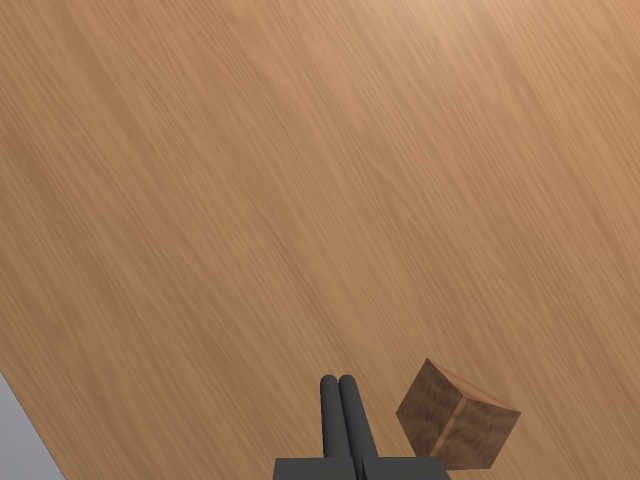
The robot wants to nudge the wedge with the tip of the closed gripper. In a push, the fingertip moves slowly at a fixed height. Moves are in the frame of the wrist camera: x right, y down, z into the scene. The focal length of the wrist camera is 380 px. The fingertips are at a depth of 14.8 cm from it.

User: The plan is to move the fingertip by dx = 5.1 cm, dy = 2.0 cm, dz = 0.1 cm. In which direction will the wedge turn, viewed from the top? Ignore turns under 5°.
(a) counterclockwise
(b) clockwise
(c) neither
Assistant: c
